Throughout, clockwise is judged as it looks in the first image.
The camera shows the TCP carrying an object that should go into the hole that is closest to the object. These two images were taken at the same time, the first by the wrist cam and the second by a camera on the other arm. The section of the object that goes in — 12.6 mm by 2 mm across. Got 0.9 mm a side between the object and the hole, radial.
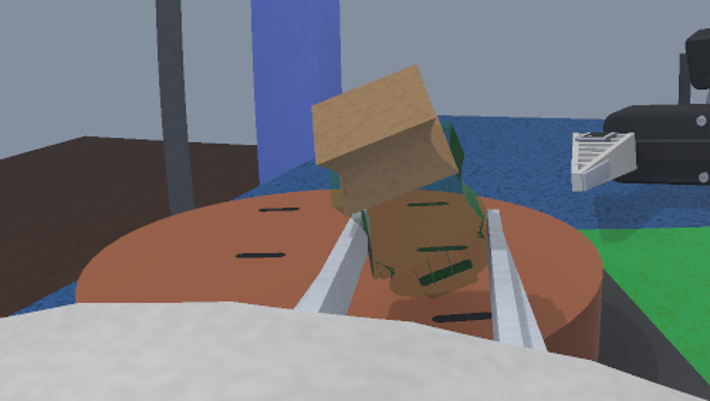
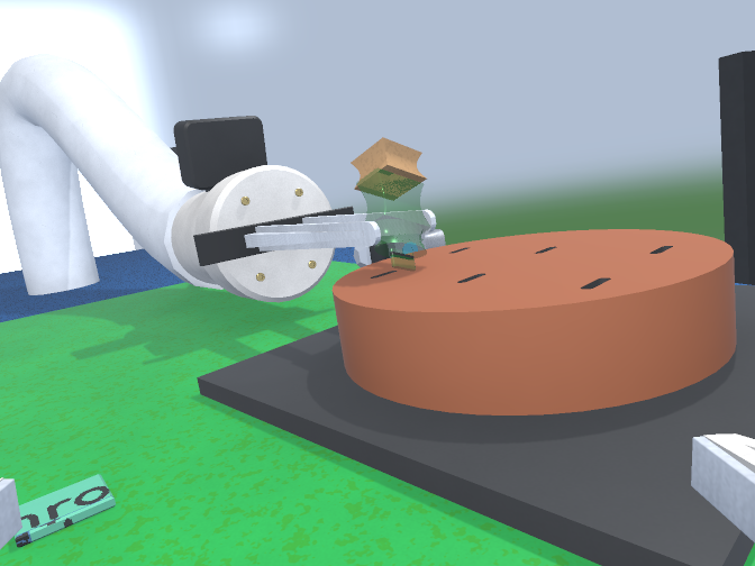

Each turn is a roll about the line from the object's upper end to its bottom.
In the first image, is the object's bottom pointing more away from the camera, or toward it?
Away

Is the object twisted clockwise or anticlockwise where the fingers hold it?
Anticlockwise
